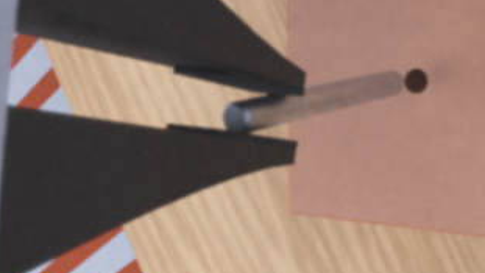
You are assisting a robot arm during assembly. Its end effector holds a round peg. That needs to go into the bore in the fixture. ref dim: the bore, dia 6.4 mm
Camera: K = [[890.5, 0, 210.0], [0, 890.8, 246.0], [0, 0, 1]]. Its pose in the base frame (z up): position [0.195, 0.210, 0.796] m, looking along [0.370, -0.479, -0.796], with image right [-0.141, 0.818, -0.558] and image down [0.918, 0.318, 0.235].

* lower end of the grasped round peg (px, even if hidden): (393, 82)
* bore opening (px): (416, 81)
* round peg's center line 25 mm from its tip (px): (347, 93)
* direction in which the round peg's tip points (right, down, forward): [0.56, -0.24, 0.79]
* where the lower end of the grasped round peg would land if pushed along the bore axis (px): (416, 77)
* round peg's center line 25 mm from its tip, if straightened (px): (348, 93)
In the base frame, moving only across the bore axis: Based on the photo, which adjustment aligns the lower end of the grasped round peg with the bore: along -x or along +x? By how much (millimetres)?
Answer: 1.0 mm +x
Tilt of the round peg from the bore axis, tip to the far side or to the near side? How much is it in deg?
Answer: 0°
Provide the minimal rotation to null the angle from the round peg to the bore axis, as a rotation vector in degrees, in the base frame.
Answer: [0, 0, 0]
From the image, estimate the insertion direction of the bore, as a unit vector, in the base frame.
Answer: [0.00, 0.00, -1.00]
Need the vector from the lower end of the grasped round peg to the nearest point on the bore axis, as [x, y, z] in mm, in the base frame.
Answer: [1.0, 0.0, 0.0]
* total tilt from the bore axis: 0°
